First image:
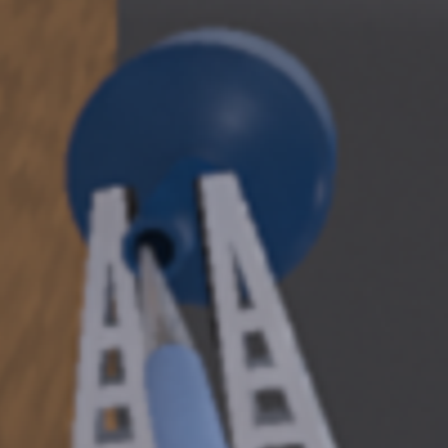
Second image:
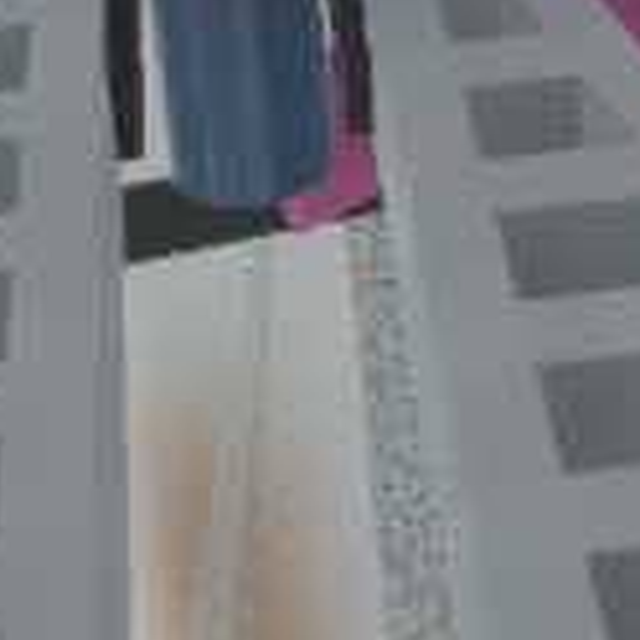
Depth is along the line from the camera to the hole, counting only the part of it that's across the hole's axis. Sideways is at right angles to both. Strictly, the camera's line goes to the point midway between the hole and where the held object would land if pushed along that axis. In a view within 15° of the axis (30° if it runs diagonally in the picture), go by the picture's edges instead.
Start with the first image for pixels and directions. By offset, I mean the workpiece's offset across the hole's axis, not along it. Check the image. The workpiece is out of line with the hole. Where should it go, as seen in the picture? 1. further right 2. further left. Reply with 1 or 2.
1
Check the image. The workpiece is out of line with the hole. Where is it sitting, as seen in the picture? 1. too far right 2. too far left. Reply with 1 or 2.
2
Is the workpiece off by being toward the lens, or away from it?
Toward the lens, 1.2 mm.
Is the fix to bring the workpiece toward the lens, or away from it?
Away from the lens, 1.2 mm.
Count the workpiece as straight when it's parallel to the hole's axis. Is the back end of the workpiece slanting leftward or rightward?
It slants rightward.
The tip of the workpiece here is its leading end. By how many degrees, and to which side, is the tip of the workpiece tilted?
10° to the left
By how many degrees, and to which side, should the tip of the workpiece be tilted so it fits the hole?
10° to the right
